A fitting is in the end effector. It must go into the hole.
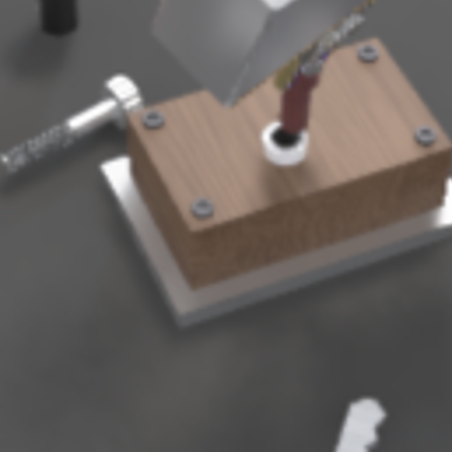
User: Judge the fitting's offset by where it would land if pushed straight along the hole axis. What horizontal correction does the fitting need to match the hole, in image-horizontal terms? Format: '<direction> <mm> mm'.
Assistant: left 2.0 mm
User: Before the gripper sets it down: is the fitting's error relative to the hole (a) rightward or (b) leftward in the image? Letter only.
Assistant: a
